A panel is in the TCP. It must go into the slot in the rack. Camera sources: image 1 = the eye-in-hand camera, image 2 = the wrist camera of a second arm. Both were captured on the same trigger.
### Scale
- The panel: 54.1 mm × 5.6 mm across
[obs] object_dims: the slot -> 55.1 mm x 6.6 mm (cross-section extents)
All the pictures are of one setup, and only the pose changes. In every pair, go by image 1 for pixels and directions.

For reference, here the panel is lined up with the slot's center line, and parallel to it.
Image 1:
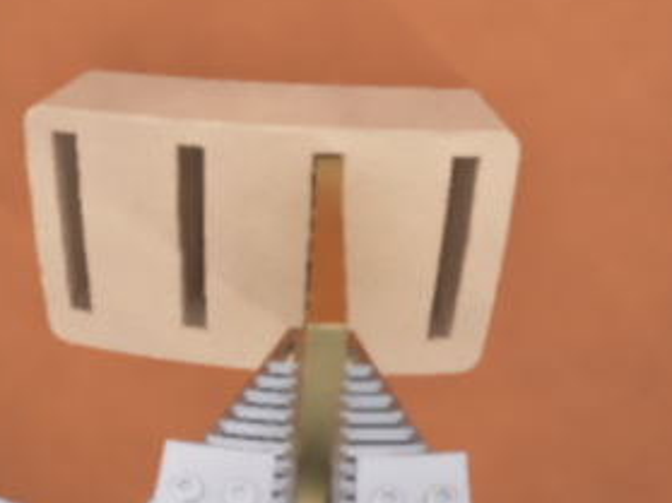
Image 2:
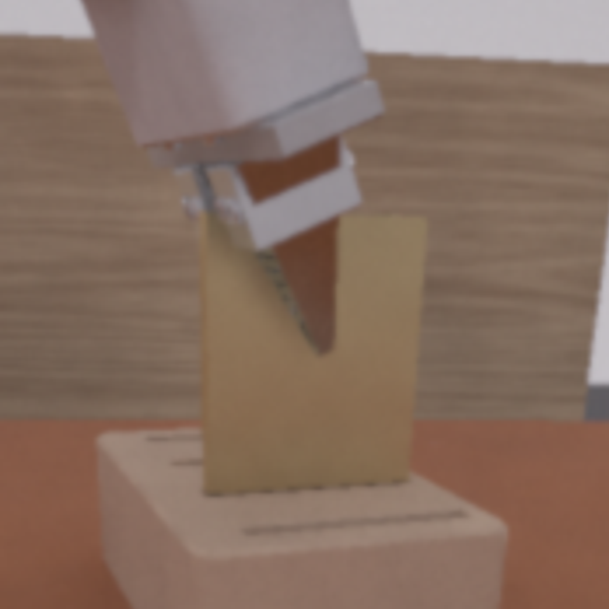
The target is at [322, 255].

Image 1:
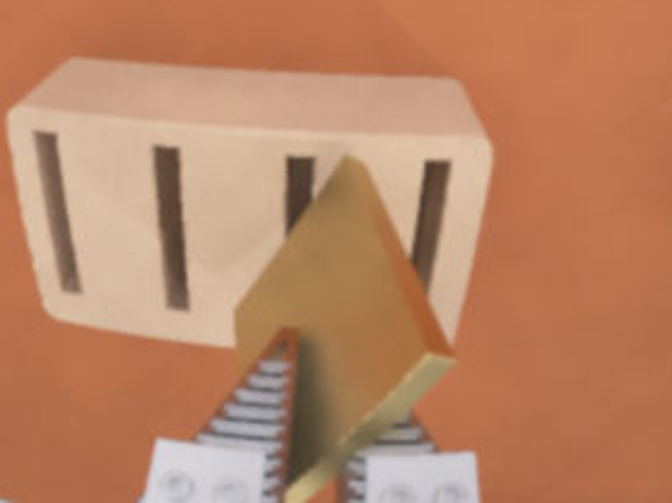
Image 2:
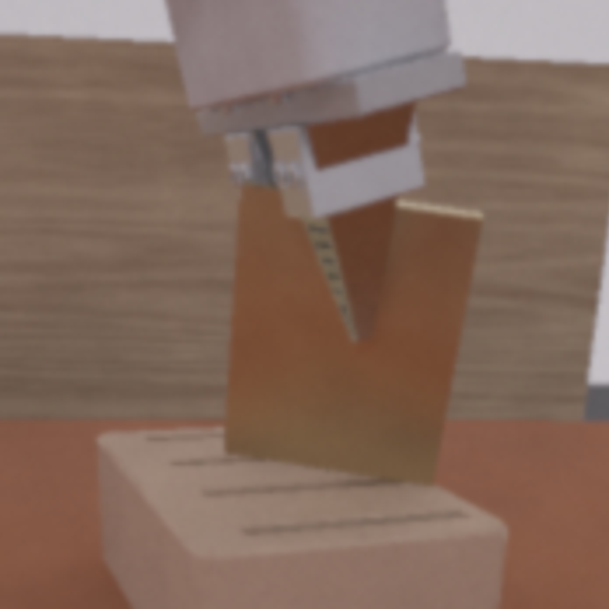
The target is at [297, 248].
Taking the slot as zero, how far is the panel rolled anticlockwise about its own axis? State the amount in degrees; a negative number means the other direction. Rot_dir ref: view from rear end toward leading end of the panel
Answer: -29
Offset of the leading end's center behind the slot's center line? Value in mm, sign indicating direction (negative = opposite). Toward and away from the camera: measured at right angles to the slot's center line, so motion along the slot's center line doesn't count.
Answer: -5.5
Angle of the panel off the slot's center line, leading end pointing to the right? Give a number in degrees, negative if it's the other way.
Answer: -10
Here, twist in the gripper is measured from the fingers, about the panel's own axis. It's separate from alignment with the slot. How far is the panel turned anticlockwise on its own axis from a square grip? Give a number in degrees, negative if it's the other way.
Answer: -29

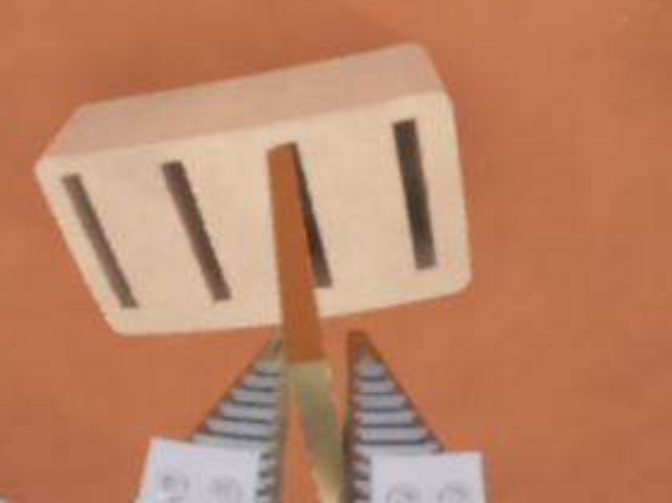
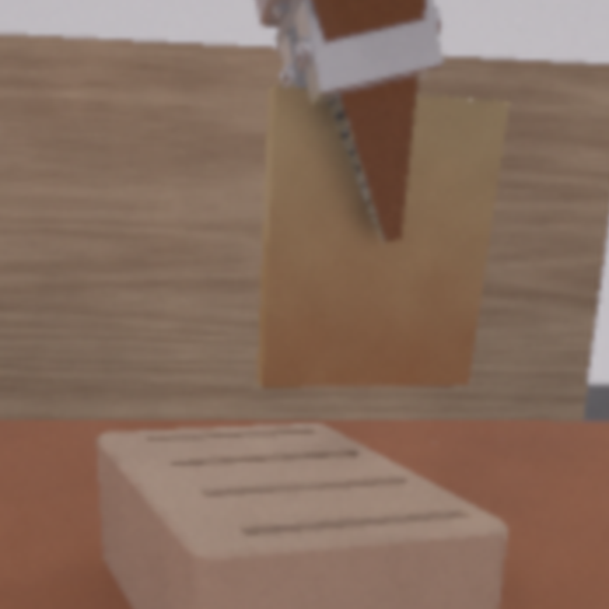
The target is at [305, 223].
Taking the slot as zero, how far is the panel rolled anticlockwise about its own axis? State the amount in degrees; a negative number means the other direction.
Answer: -4
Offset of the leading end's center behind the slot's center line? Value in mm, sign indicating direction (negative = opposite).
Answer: -13.9
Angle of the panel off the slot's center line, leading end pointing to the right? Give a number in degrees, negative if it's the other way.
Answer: -6
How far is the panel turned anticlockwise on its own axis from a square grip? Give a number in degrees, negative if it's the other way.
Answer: 10

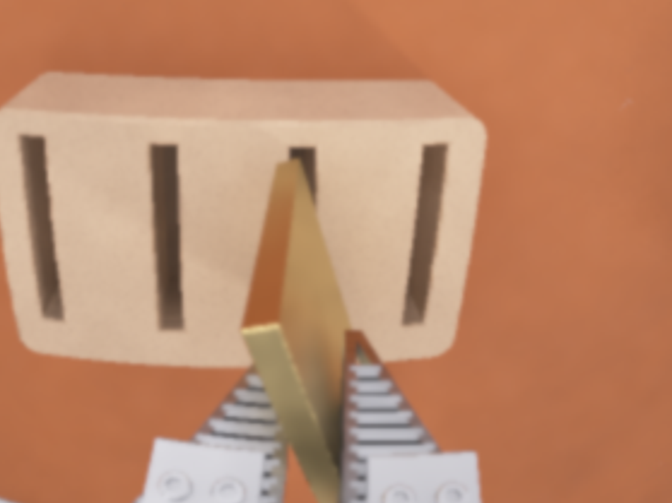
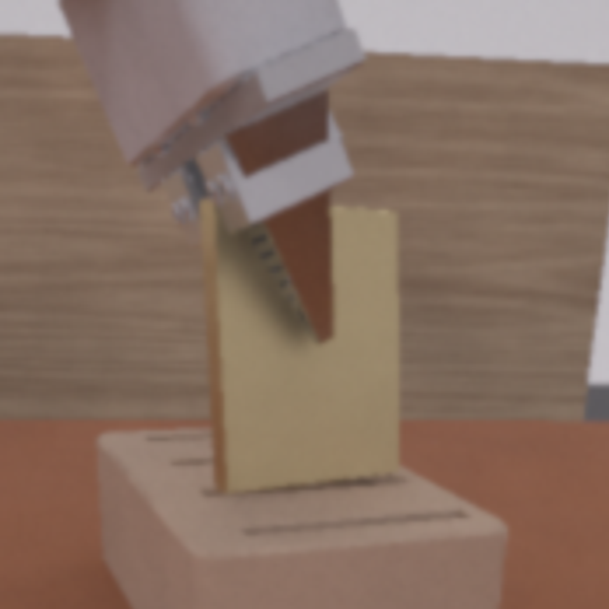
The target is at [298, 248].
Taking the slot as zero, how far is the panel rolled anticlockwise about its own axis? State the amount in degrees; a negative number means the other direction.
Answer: 18
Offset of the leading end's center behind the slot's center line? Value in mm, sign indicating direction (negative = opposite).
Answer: 1.9
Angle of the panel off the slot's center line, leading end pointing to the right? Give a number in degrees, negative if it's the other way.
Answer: 8
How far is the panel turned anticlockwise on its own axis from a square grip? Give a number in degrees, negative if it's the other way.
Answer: 18

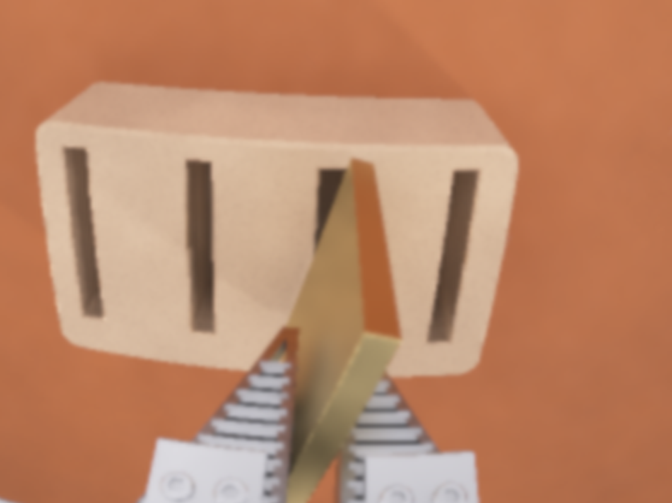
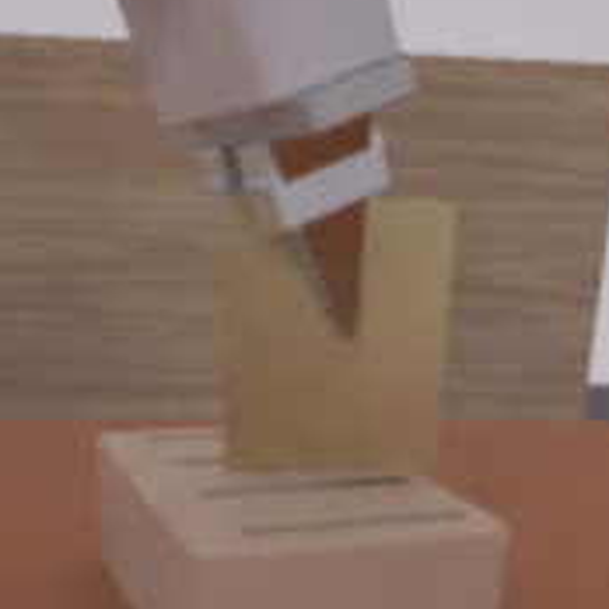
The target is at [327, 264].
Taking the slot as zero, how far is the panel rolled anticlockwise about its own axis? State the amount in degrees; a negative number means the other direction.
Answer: -15
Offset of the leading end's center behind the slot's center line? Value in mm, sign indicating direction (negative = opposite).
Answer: -5.8
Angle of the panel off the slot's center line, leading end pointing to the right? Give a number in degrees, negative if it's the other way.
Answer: 0
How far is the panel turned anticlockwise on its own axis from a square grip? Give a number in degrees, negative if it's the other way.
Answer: -15
